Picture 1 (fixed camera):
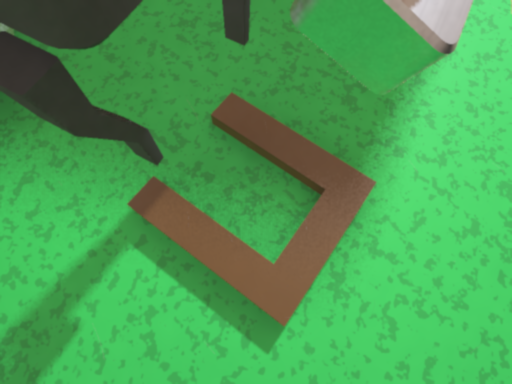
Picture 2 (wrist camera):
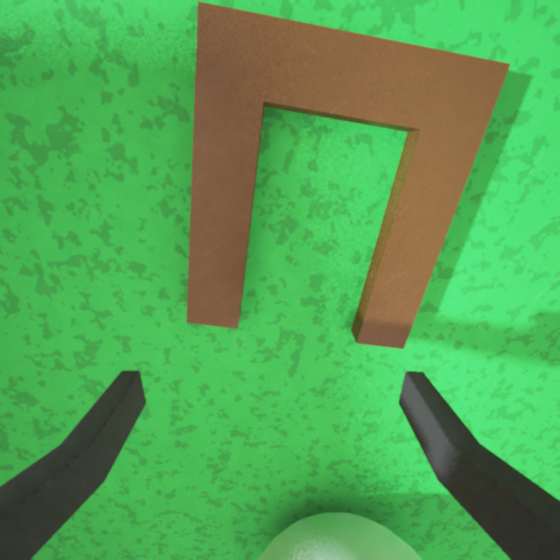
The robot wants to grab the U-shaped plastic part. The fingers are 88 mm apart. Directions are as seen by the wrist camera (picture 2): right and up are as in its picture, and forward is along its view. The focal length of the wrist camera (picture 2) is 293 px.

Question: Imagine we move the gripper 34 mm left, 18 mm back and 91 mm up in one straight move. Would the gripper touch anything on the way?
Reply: No

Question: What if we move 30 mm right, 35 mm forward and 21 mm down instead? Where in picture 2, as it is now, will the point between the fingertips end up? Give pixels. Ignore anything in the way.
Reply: (340, 404)

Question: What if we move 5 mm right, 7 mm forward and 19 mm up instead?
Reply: (288, 328)

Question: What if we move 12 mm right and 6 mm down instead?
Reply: (309, 404)
